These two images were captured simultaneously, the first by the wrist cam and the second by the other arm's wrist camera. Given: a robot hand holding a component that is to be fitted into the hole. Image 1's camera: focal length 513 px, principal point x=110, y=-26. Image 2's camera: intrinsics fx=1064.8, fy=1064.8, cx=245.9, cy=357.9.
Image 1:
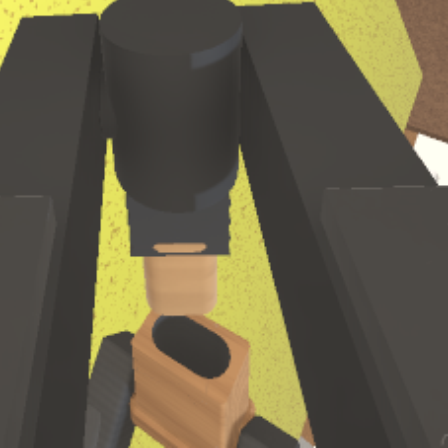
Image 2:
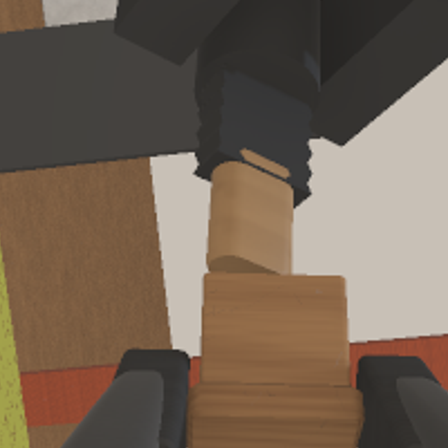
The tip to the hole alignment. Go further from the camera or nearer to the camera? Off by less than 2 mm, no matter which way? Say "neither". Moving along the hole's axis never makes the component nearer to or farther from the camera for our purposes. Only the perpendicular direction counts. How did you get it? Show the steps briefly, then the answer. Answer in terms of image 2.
Image 2: tip at x=249, y=275, hole at x=272, y=301
Image 1: tip at x=181, y=298, hole at x=190, y=343
Let g be the gap along the axis, d the offset away from image 2's camera, and s the offset to the right in image 2
s ≈ -3.6 mm
In image 2 it looks 3.9 mm out along the axis: 0.82 g - 0.58 d - 0.01 s = 3.9
In image 1 it looks 7.5 mm out along the axis: 0.56 g + 0.71 d - 0.43 s = 7.5
Solving: g = 6.8 mm, d = 3.0 mm
Answer: Nearer

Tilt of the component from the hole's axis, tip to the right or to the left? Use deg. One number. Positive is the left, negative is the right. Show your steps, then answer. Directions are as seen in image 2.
Tip at x=249, y=275
50 mm back along its center line: x=259, y=40
If it were straight, that would be at x=251, y=53
The difference has a component of 8.4 px to the right
At about 5.57 px/mm, that's 8.4 / 5.57 = 1.5 mm
Its rear end leans asin(1.5 / 50) = 2° that way, so its tip points to the left
Answer: 2

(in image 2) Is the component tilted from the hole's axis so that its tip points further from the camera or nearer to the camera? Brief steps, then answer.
Tip at x=249, y=275
50 mm back along its center line: x=259, y=40
If it were straight, that would be at x=251, y=53
The difference has a component of 13.2 px nearer to the camera
At about 4.36 px/mm, that's 13.2 / 4.36 = 3.0 mm
Its rear end leans asin(3.0 / 50) = 3° that way, so its tip points further from the camera
Answer: Further

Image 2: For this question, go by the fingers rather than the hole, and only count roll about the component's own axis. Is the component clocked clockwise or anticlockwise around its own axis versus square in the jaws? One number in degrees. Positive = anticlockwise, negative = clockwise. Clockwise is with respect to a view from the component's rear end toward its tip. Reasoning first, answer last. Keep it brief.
Across its tip, its midline runs from x=212, y=260 to x=284, y=290
Square in the fingers, that would run from x=212, y=260 to x=284, y=290
So it's rolled about 0°
Answer: 0

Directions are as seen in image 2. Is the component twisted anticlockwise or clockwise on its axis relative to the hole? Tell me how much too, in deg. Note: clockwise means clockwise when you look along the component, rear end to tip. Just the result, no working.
Anticlockwise, 32 deg

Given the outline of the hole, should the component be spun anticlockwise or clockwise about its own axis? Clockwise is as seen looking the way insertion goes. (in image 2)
Clockwise

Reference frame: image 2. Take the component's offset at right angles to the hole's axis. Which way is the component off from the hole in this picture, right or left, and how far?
Left, 3.6 mm

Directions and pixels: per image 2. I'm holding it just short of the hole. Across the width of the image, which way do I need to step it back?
To the right.
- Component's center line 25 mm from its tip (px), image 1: x=177, y=211
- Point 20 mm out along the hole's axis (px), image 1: x=188, y=270
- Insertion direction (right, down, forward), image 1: [0.07, 0.94, 0.35]
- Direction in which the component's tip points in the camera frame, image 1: [0.08, 0.91, 0.41]
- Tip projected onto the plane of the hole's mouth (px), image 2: x=248, y=312
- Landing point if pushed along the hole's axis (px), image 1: x=182, y=321

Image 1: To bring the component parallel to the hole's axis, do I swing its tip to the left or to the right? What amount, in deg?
0 deg

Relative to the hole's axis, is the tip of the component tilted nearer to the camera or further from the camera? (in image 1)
Further

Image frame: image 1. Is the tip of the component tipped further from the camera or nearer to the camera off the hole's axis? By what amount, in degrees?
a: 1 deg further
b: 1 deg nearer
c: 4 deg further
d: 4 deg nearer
c
